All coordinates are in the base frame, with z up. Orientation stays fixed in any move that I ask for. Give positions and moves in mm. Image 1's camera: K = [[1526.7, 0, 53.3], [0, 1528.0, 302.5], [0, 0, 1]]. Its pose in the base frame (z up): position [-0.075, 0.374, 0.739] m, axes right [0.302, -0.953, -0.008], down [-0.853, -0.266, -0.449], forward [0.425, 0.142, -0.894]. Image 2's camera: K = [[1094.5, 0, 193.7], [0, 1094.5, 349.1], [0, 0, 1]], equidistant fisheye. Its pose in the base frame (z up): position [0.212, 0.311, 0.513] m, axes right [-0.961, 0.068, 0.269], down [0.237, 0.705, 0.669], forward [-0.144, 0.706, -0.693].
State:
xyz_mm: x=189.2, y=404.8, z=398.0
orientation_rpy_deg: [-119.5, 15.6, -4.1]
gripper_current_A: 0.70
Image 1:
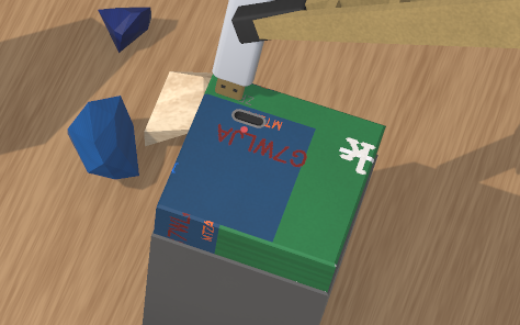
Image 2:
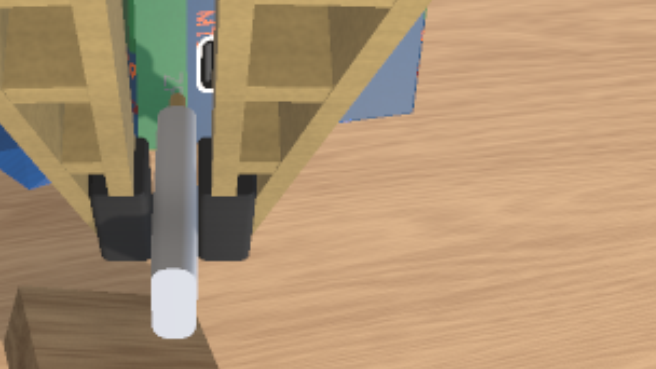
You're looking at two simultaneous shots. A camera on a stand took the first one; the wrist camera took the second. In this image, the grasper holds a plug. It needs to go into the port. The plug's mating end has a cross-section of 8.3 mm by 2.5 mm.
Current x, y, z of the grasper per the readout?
x=189.2, y=404.8, z=398.0
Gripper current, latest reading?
0.70 A
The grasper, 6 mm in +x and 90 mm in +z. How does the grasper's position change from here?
x=6.0, y=0.0, z=90.0
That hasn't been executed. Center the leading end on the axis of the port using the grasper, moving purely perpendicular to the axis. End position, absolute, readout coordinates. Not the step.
x=183.3, y=397.1, z=398.0
